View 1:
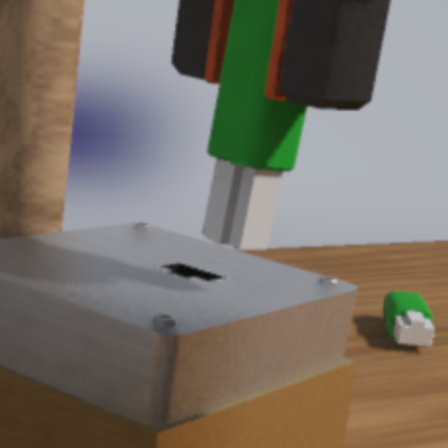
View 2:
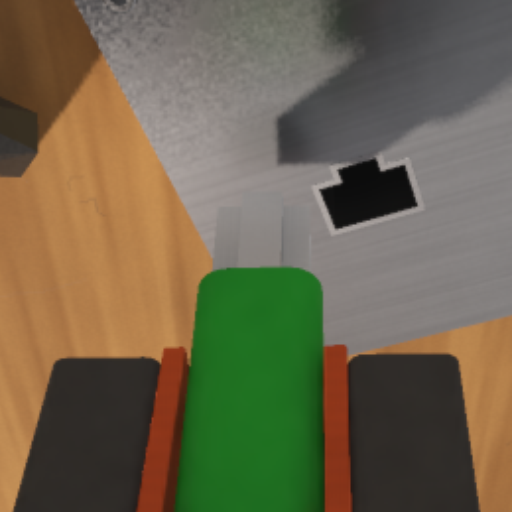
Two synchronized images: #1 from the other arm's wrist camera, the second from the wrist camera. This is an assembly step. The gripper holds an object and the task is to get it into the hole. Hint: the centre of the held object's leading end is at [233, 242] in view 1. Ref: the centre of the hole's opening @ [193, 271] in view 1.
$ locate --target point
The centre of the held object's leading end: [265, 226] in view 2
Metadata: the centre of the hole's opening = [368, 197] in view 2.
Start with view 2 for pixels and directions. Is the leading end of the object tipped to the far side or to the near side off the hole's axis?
Near side
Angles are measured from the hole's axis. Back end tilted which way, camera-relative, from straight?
Away from the camera.
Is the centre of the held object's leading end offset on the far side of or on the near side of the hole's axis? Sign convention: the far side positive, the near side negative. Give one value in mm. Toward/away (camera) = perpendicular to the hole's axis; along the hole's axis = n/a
-2.5
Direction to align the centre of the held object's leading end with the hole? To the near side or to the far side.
Far side
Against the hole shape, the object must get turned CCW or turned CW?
CCW
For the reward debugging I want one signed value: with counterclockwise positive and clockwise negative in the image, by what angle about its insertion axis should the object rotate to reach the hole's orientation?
18°
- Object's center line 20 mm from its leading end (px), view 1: [255, 135]
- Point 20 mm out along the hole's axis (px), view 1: [209, 172]
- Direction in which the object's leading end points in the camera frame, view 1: [-0.16, 0.93, 0.34]
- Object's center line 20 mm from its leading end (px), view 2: [260, 336]
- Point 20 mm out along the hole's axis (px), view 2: [374, 292]
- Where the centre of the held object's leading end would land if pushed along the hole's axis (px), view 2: [268, 182]
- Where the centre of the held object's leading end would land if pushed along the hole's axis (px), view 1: [225, 291]
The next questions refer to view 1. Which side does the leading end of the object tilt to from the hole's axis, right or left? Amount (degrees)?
1° left
